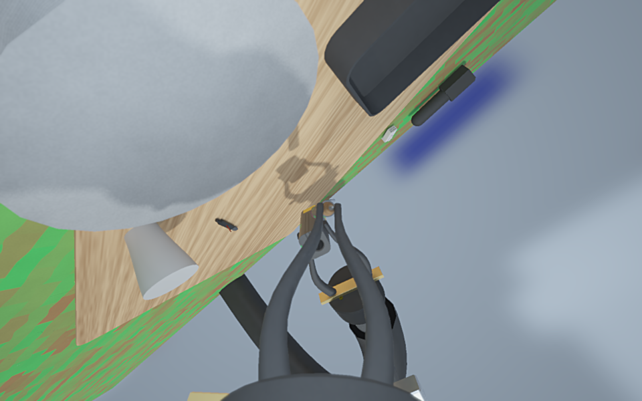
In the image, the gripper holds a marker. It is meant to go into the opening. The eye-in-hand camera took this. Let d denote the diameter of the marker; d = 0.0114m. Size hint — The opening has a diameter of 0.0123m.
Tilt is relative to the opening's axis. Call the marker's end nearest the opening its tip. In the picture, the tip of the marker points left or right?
left
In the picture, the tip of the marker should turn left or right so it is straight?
right
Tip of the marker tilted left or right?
Left
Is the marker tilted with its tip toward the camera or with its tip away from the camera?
It's tilted 21° with its tip away from the camera.
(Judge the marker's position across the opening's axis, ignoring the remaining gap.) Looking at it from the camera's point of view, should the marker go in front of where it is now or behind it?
behind
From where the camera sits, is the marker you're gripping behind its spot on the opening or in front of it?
In front
